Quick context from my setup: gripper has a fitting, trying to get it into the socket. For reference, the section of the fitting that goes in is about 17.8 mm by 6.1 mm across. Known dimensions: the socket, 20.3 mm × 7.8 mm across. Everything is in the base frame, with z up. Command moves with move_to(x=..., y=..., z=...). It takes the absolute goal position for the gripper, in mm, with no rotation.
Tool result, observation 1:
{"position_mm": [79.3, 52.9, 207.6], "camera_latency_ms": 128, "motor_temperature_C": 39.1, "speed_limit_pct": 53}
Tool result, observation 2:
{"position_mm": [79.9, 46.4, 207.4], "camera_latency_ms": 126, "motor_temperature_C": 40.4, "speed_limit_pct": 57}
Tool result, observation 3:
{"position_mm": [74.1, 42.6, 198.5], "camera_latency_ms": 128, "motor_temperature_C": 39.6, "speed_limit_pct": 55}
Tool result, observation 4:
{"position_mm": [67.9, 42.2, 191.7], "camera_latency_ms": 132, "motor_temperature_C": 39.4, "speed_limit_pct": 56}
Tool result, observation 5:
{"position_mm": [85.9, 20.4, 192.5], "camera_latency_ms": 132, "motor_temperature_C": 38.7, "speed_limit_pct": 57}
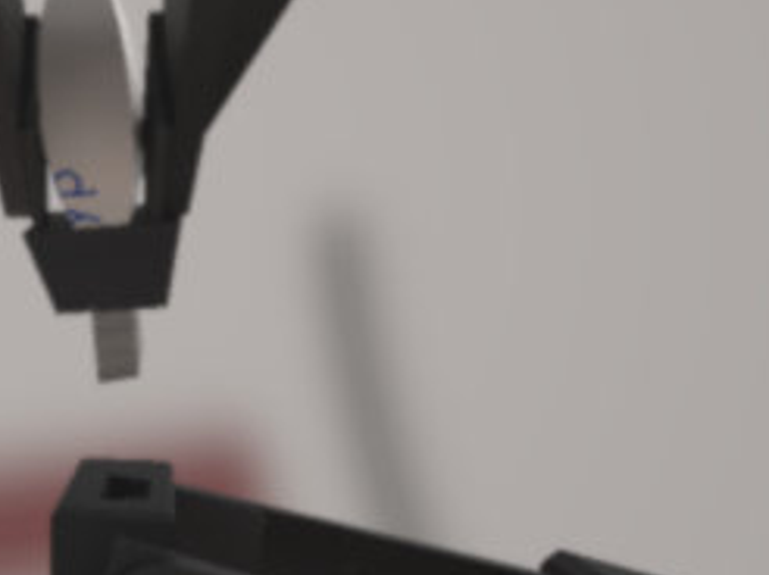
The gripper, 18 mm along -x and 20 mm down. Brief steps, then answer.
Now at [85.9, 20.4, 192.5]
Move by [-18.0, 0.0, -20.0]
x: 85.9 - 18.0 = 67.9
y: 20.4 + 0.0 = 20.4
z: 192.5 - 20.0 = 172.5
Answer: move_to(x=67.9, y=20.4, z=172.5)
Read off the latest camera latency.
132 ms
